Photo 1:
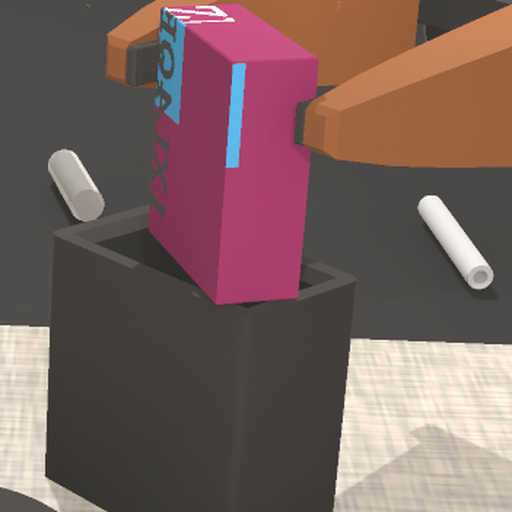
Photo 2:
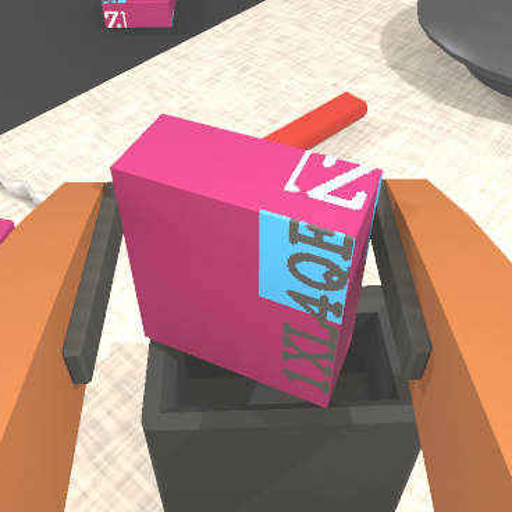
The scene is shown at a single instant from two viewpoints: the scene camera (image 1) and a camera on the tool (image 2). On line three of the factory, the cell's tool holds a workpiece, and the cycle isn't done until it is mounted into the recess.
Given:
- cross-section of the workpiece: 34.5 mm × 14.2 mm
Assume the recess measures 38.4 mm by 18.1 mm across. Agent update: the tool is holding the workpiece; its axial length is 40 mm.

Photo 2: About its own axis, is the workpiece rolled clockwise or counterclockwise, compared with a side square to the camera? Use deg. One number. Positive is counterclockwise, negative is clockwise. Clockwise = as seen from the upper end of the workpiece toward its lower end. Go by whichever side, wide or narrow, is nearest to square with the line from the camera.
-24
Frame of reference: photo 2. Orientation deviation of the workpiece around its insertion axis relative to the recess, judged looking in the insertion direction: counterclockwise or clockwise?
clockwise
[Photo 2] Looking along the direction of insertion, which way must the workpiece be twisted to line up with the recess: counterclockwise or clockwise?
counterclockwise
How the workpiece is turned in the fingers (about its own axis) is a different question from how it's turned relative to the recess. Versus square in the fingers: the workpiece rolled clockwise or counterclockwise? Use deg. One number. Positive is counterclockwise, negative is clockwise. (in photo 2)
-24
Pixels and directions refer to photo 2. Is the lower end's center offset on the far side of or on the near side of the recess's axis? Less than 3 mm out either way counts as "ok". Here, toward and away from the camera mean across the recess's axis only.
ok
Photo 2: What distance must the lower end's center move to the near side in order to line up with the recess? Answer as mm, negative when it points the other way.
1.5
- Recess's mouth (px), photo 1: (201, 255)
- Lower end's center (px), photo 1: (220, 264)
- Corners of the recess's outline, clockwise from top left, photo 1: (87, 234), (161, 213), (320, 276), (246, 301)
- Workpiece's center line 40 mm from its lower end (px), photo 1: (236, 33)
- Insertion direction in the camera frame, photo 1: [-0.03, 0.91, 0.41]
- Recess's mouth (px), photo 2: (283, 350)
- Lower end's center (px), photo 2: (247, 339)
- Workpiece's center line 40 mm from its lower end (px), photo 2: (245, 169)
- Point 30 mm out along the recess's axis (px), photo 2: (290, 234)
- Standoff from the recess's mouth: 0.8 mm
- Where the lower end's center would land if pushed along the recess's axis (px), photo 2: (247, 341)
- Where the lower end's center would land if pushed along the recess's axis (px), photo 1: (219, 268)
